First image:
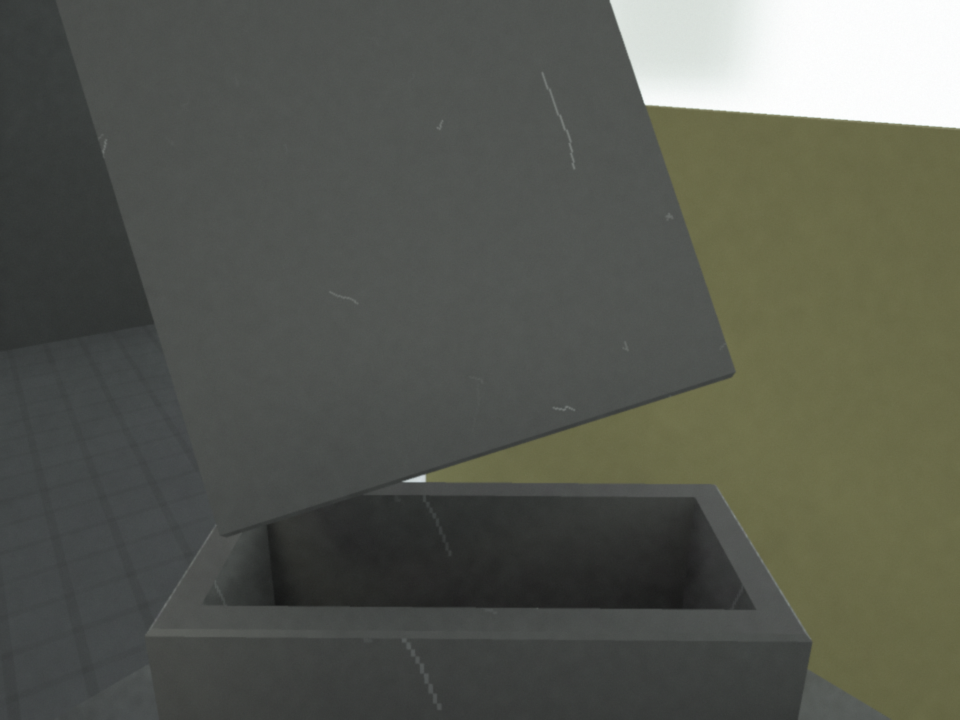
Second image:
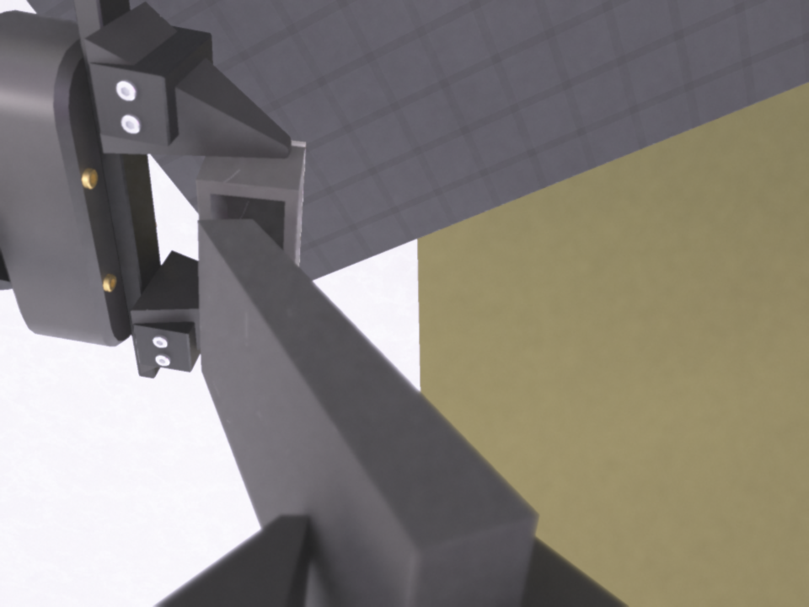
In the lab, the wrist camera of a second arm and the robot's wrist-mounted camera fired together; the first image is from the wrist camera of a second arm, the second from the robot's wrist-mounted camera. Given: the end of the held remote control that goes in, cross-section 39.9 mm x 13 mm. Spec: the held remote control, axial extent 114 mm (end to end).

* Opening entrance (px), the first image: (478, 544)
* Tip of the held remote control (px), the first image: (479, 450)
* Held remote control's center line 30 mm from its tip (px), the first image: (368, 108)
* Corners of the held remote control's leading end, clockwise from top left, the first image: (220, 539), (282, 507), (698, 374), (737, 376)
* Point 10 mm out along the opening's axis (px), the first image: (479, 446)
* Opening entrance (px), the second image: (248, 270)
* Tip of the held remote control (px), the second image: (225, 296)
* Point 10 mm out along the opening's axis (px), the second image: (243, 293)
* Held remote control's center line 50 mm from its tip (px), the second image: (280, 389)
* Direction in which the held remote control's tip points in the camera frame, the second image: [-0.44, -0.36, 0.82]
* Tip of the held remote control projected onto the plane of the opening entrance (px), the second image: (232, 268)
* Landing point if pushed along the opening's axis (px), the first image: (478, 571)
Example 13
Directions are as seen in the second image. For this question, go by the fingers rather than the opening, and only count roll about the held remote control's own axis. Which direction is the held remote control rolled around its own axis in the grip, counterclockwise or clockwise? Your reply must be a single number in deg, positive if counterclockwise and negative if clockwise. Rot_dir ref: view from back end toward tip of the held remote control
-5
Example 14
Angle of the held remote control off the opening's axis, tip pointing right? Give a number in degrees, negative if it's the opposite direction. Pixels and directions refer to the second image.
-16
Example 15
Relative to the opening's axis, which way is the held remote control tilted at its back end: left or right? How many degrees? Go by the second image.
Right, 16°
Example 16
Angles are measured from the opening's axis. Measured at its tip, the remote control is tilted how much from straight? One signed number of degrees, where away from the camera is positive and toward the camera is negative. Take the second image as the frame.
+23°
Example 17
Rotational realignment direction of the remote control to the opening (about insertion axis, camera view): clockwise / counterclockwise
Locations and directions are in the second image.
counterclockwise
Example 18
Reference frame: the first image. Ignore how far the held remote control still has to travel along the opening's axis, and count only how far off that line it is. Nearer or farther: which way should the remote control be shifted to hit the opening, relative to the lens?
Farther
